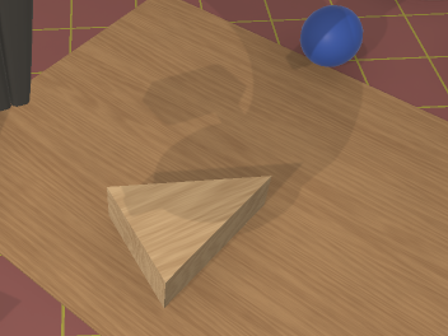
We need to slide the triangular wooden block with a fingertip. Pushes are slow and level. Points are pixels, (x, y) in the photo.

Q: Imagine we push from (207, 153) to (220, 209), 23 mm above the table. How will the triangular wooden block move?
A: It slides, and turns clockwise by about 30° (seen from above).
